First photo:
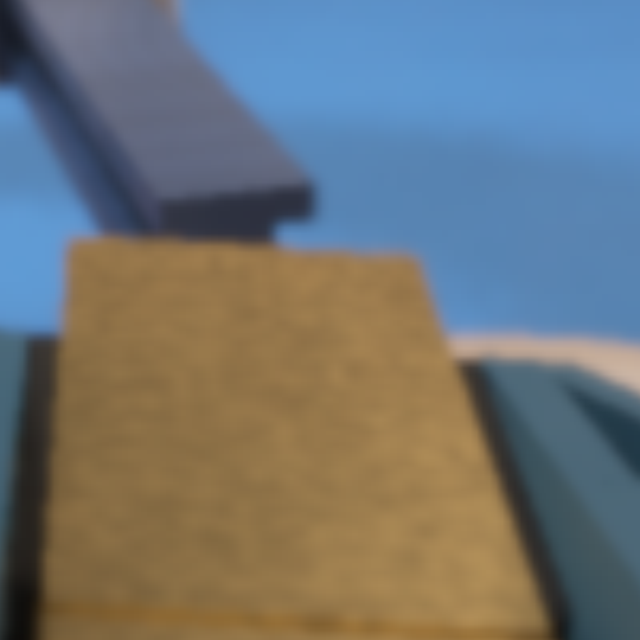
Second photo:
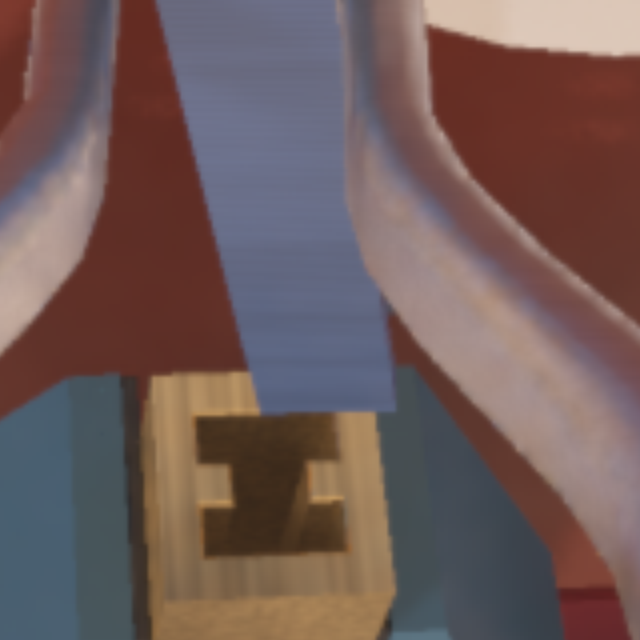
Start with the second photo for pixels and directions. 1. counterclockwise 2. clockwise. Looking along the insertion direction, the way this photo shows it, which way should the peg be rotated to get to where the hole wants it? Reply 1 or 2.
1
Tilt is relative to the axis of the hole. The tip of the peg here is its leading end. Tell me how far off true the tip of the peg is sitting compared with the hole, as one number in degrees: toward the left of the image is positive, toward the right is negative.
-11°
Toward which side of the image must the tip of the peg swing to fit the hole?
Left
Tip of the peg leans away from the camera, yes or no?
Yes
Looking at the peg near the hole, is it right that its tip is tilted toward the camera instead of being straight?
No
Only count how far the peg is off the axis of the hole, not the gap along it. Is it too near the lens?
No
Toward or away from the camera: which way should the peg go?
Toward the camera
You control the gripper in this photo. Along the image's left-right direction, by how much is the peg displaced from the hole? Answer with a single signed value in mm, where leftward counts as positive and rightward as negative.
-1.0 mm
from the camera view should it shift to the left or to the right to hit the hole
to the left
